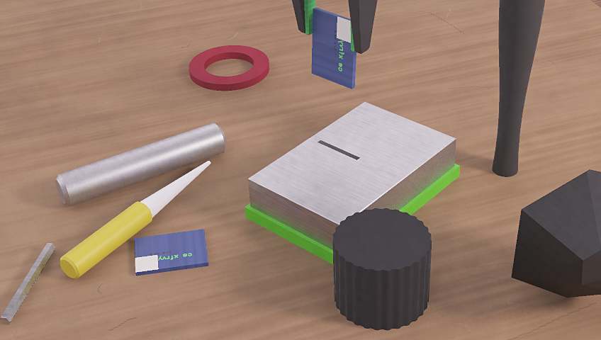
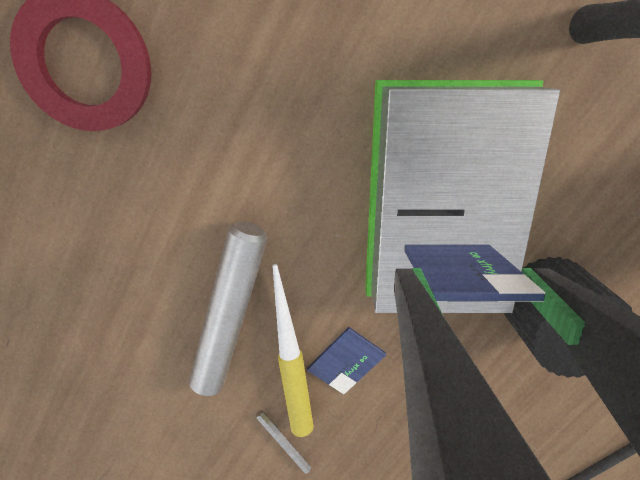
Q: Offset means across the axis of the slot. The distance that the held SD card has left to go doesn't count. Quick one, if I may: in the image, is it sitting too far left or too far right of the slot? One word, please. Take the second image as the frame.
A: left

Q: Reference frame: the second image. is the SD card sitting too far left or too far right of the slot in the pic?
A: too far left

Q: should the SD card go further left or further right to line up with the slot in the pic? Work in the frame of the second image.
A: further right

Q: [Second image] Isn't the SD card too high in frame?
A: Yes

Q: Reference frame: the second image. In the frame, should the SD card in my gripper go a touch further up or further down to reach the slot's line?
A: down

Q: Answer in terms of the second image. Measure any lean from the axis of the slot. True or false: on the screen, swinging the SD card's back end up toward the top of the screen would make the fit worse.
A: True
